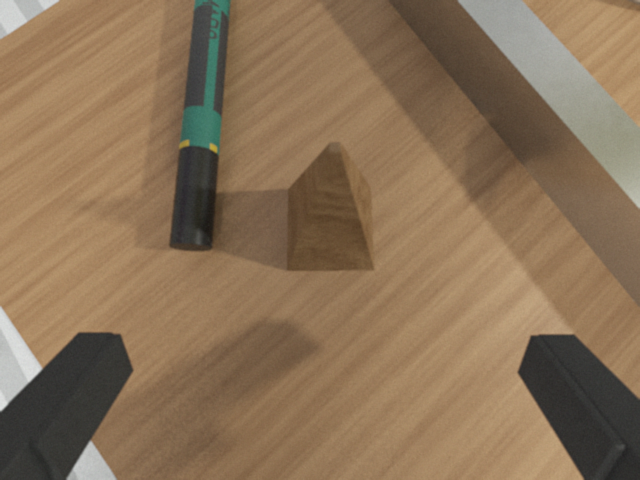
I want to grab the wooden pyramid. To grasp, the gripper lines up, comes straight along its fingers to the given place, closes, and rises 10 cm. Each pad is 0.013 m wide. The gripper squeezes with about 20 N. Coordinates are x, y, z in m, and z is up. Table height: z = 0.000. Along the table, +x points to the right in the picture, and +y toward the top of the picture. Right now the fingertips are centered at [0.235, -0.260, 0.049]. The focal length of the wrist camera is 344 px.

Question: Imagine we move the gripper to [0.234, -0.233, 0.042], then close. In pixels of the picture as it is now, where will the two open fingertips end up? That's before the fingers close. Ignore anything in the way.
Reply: [147, 254] and [491, 255]

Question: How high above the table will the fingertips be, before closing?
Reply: 0.042 m

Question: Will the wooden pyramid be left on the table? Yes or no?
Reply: Yes

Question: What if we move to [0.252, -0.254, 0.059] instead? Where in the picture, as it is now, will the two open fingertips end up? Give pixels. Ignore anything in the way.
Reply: [180, 331] and [618, 333]

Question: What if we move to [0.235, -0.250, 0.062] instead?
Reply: [103, 310] and [548, 311]

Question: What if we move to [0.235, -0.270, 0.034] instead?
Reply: [152, 382] and [497, 383]
